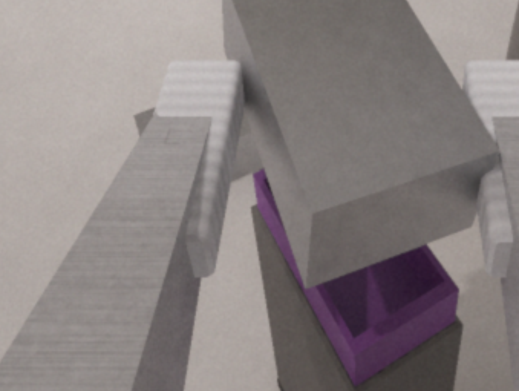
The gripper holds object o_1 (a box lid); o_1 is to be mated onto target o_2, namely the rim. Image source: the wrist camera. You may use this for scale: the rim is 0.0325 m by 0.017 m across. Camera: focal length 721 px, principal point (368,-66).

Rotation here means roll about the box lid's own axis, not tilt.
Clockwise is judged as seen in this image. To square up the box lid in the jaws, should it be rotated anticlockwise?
no

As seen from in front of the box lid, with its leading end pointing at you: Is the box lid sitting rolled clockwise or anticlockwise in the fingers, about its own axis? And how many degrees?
clockwise, 22.9 degrees

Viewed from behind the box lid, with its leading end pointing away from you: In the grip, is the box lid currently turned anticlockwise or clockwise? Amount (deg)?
anticlockwise, 22.9 degrees
